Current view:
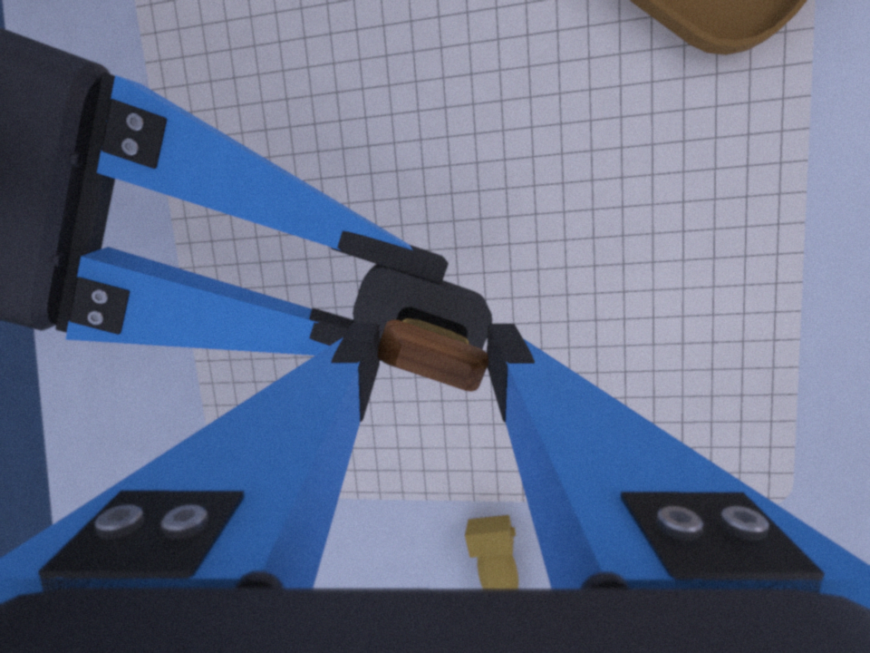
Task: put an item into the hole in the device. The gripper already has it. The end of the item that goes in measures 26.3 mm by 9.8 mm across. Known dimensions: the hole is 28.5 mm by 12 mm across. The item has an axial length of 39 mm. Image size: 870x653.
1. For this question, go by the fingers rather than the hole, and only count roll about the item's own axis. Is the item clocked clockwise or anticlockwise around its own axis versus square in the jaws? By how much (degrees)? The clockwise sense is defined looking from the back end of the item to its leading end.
19° clockwise
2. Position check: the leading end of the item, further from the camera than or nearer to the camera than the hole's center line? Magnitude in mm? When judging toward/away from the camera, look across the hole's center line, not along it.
0.2 mm nearer
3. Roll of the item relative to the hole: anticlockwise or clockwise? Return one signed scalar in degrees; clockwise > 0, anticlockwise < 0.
0
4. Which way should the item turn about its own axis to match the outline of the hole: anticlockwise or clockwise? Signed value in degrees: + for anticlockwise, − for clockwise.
0
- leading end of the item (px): x=433, y=333
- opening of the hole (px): x=431, y=329
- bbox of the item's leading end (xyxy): [409, 318, 456, 347]
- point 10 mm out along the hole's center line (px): x=431, y=336
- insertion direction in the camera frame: [0.00, -0.25, 0.97]
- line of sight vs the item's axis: 15°
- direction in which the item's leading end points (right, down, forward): [-0.01, -0.25, 0.97]
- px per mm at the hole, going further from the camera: 2.5
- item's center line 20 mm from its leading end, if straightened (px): x=433, y=348
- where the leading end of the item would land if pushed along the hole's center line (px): x=433, y=329
